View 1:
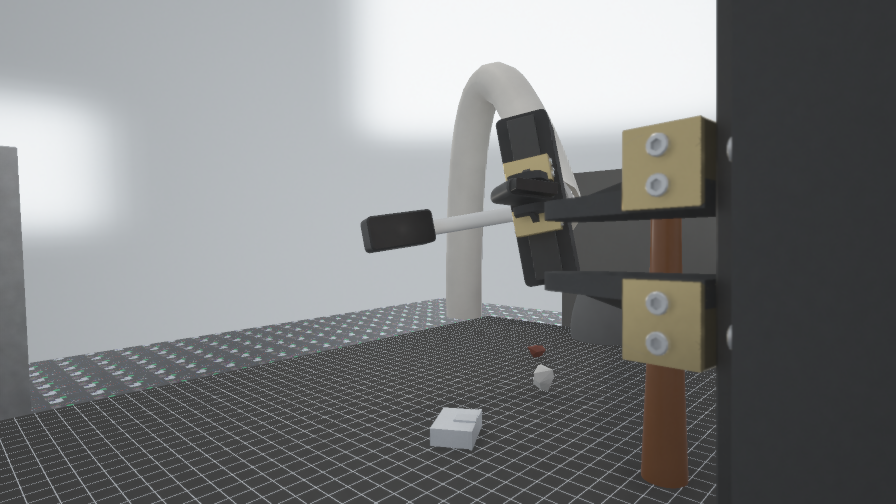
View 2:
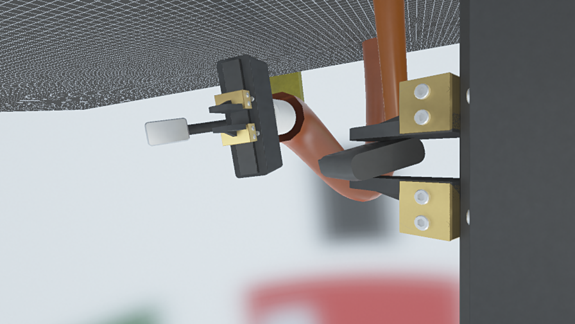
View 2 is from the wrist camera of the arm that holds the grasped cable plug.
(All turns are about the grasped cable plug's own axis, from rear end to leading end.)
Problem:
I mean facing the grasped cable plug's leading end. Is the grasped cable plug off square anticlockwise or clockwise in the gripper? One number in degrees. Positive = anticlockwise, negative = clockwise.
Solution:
-16
